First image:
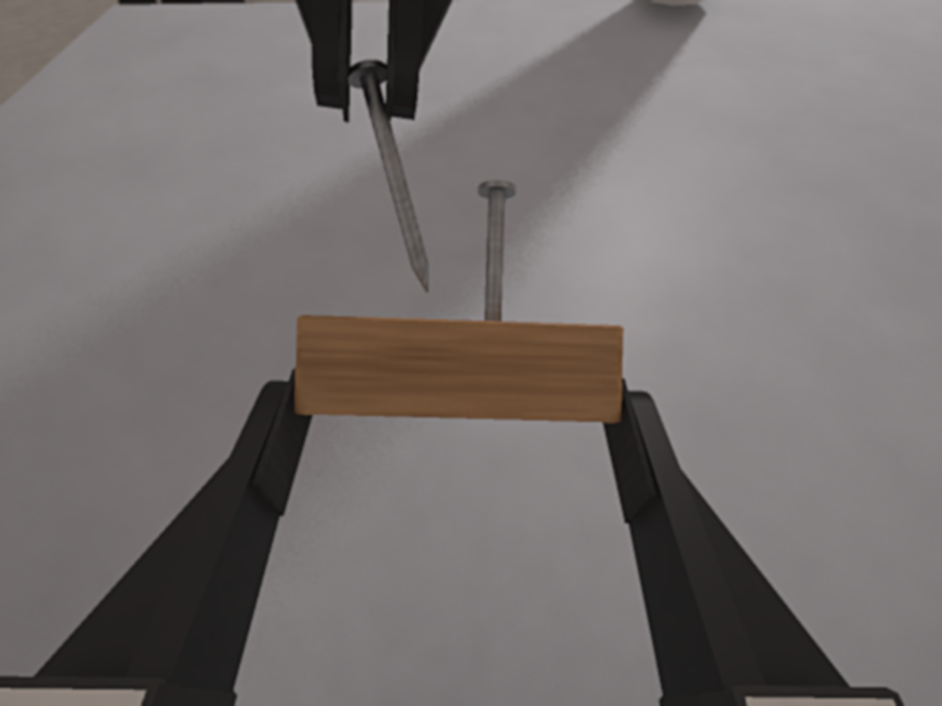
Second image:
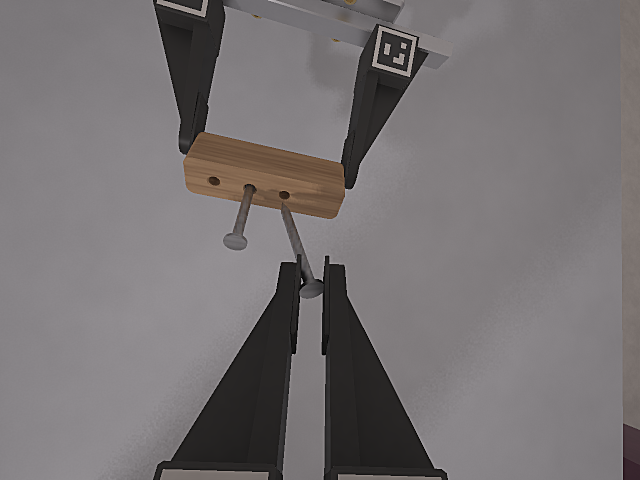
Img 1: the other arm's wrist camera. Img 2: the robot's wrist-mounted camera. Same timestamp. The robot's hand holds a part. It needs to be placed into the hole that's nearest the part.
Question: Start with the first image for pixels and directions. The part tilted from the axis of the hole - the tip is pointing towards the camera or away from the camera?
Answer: away
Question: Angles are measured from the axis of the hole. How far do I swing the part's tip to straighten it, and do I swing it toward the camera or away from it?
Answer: 6°, toward the camera
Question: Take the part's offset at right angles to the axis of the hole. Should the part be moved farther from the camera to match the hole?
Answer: Yes
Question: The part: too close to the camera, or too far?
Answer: Too close
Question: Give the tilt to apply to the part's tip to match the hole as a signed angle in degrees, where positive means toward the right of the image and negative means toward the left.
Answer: -17°
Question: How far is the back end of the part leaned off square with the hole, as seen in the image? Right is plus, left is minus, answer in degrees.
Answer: -17°
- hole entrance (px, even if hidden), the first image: [425, 321]
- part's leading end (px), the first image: [427, 292]
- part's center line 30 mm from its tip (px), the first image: [379, 116]
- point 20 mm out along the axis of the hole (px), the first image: [429, 210]
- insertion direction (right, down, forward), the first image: [-0.03, 1.00, 0.00]
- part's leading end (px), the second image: [282, 202]
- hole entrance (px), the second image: [284, 196]
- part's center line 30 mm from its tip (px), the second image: [305, 269]
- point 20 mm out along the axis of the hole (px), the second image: [277, 238]
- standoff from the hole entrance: 5 mm
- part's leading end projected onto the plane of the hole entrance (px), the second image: [284, 193]
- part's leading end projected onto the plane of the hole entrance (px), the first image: [426, 321]
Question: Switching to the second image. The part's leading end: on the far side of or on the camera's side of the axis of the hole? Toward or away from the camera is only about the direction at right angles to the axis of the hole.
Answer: camera's side
